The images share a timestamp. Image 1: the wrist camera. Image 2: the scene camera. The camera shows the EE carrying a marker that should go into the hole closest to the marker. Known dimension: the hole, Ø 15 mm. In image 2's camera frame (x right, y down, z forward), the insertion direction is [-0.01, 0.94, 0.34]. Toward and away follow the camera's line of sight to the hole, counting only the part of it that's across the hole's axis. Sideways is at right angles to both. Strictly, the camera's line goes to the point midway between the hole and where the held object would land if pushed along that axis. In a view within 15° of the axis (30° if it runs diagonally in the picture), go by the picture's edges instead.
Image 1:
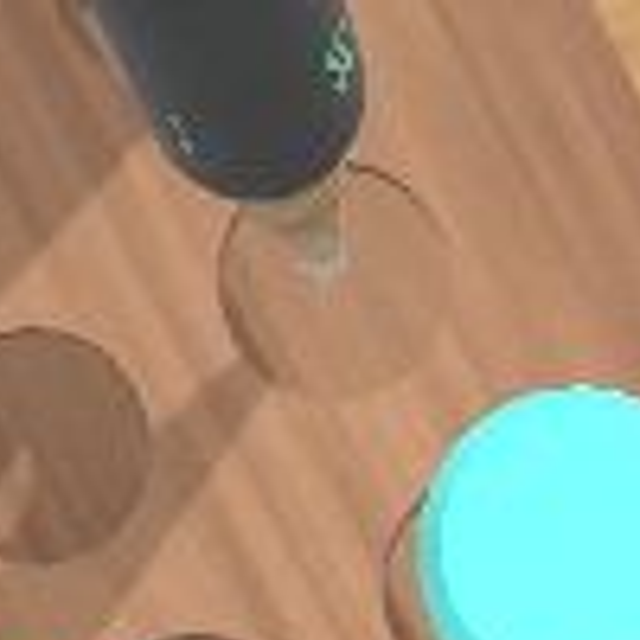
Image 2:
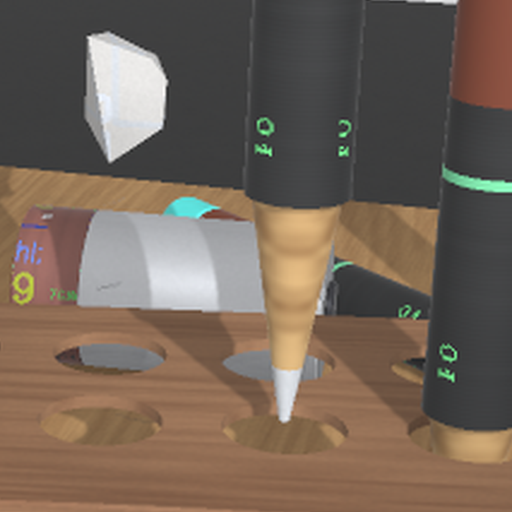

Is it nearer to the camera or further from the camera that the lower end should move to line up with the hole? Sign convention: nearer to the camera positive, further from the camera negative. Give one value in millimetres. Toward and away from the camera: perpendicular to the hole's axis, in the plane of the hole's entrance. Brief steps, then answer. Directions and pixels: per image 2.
Image 2: lower end at (284, 419), hole at (284, 427)
Image 1: lower end at (330, 276), hole at (333, 280)
Let g be the gap along the axis, d the offset away from image 2's camera, and s the offset to the right in image 2
s ≈ -0.1 mm
In image 2 it looks 1.0 mm out along the axis: 0.92 g + 0.4 d = 1.0
In image 1 it looks 0.0 mm across the axis (right is positive): -1.0 d - 0.04 s = 0.0
Solving: g = 1.1 mm, d = 0.0 mm
Answer: 0.0

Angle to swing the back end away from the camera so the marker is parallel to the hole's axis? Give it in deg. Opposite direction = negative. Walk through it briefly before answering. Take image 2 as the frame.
If it were straight, the marker would be seen about 67° from end-on
It's seen about 67° from end-on
Its back end leans 67 - 67 = 0°
Answer: 0
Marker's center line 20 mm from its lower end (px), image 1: (278, 146)
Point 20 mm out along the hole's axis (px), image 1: (280, 151)
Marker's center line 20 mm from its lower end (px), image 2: (293, 259)
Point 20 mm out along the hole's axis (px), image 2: (294, 268)
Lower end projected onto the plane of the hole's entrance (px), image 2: (283, 427)
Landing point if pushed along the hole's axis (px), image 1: (333, 282)
